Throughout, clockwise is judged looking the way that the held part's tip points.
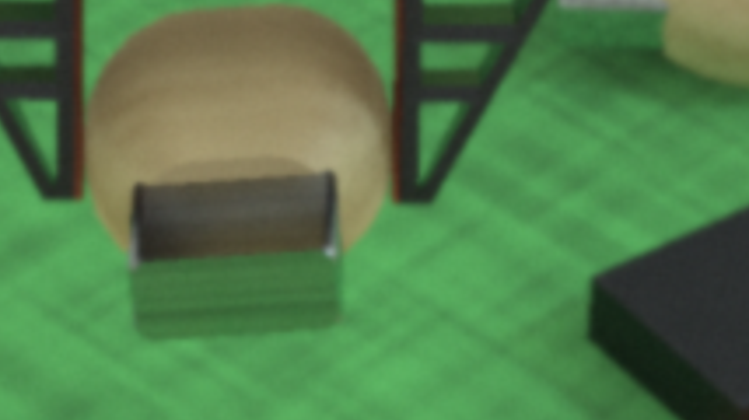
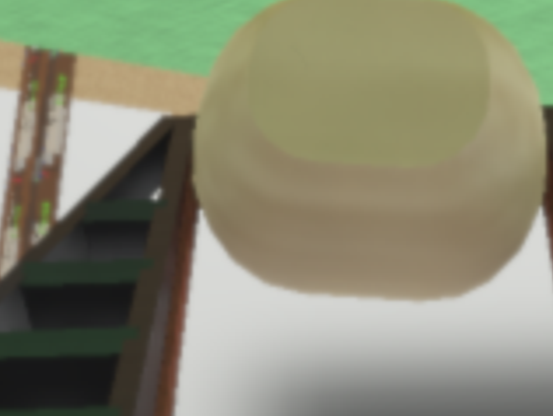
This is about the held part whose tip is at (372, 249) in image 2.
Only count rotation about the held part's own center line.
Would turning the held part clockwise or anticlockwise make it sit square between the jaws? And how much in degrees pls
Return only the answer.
Anticlockwise, 5.0 degrees

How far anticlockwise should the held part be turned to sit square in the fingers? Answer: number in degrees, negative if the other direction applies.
5.0
